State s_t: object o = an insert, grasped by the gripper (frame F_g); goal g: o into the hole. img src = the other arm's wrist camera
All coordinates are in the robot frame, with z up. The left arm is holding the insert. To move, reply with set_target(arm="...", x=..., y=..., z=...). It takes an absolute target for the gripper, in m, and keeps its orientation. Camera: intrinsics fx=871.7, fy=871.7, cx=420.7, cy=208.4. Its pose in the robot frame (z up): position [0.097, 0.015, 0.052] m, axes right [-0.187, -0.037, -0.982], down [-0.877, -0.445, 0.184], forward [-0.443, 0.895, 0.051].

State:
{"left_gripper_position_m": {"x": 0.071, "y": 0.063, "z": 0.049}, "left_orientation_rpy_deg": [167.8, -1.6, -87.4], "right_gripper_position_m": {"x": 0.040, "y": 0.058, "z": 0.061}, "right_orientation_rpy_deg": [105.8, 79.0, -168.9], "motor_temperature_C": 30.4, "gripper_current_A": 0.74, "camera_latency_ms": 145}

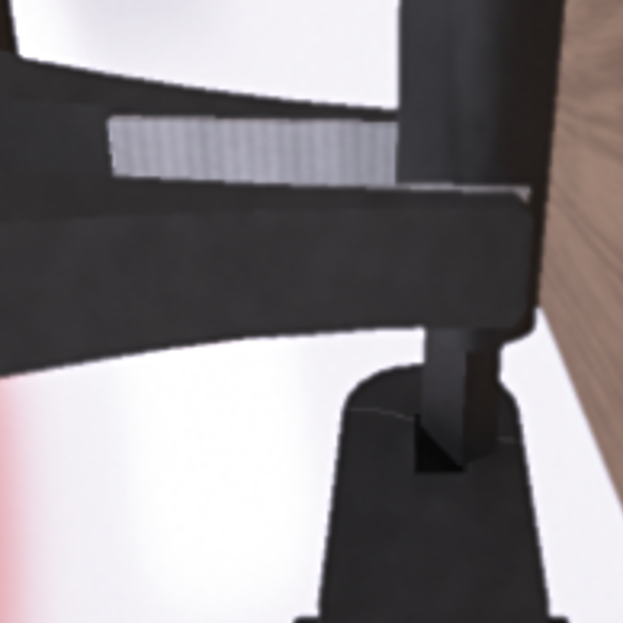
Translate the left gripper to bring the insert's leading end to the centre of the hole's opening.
set_target(arm="left", x=0.071, y=0.063, z=0.050)
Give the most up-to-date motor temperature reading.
30.4 C
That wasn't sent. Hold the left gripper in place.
set_target(arm="left", x=0.071, y=0.063, z=0.049)
